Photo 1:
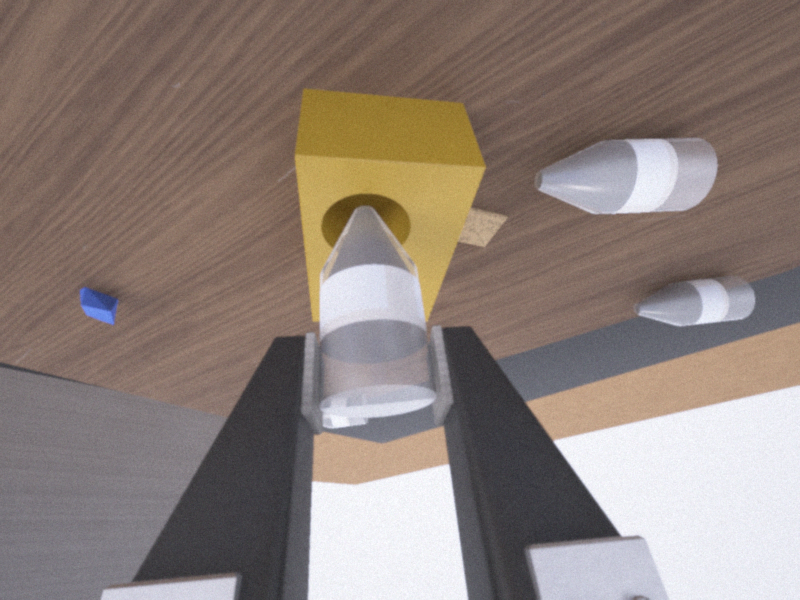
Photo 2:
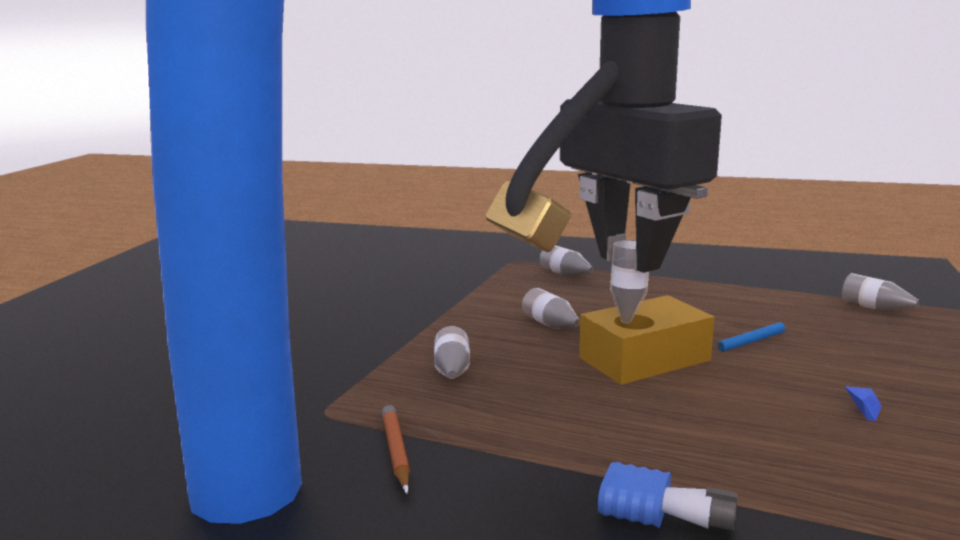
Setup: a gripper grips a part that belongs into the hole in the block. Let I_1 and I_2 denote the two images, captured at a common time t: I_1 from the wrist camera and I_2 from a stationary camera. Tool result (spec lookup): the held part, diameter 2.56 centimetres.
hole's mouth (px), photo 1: (366, 229)
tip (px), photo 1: (364, 213)
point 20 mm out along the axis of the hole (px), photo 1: (368, 278)
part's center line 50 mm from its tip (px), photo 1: (376, 375)
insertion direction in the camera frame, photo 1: [-0.08, -0.82, 0.57]
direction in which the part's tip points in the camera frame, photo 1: [-0.10, -0.86, 0.50]
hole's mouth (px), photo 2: (634, 321)
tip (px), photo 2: (625, 322)
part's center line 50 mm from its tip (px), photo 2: (631, 253)
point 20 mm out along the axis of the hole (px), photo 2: (635, 295)
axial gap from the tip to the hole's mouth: 2 mm
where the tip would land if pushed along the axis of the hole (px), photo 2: (625, 324)
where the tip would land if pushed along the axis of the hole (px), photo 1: (364, 209)
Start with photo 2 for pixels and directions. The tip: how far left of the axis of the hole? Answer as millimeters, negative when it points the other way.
+6
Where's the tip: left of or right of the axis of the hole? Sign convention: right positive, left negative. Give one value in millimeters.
-6
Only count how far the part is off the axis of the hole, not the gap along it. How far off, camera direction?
6 mm too close to the camera.
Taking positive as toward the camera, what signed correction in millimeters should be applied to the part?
-6 mm
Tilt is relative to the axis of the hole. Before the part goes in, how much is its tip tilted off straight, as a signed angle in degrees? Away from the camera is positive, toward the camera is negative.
-4°
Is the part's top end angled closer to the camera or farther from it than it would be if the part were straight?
It's angled farther from the camera.
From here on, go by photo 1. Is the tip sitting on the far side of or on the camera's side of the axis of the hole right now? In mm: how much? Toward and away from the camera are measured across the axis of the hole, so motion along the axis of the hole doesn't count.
camera's side, 8 mm
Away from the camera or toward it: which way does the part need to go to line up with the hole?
away
